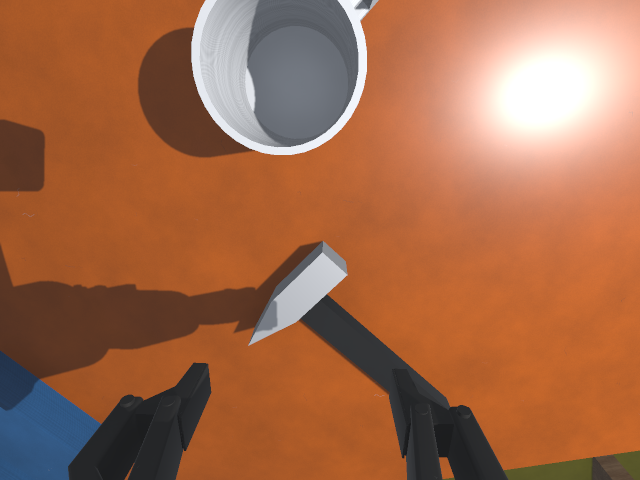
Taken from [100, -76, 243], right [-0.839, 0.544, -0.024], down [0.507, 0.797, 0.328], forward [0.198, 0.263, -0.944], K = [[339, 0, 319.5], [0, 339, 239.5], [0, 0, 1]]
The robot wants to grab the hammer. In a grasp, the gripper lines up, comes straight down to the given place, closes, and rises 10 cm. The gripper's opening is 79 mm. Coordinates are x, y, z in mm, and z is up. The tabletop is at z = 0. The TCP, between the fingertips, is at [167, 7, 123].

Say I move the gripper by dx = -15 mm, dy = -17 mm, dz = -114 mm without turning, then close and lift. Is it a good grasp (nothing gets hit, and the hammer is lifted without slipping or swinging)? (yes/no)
no

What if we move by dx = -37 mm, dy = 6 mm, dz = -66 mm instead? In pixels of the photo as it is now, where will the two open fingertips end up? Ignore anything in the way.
[299, 281] and [429, 285]

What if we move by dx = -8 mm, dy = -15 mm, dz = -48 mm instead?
[232, 290] and [375, 294]

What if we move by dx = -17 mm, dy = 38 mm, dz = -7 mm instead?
[292, 406] and [458, 412]
